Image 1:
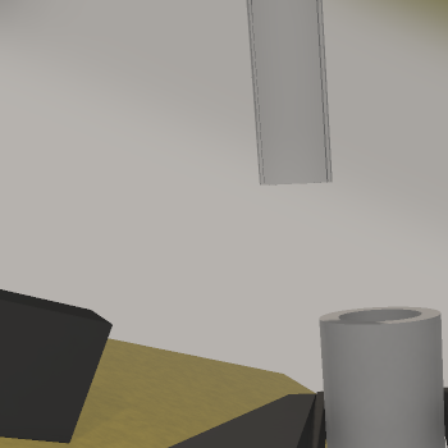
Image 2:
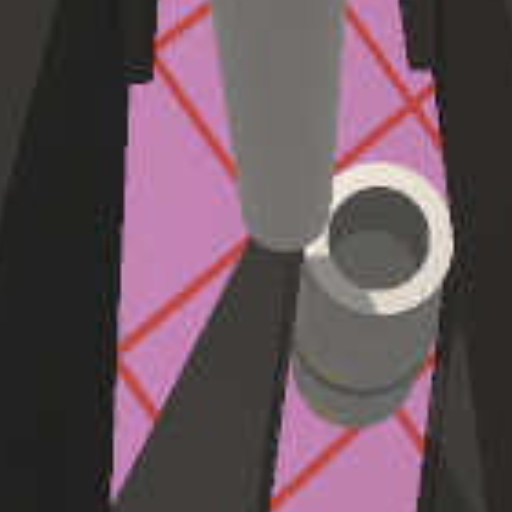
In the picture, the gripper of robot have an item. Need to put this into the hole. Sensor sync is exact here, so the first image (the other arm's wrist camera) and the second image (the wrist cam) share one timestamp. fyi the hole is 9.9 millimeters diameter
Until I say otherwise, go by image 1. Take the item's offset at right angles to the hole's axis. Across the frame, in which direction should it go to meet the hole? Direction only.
right

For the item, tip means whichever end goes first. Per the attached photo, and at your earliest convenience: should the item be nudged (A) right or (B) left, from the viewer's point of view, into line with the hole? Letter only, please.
A

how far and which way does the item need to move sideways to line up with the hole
8.9 mm right
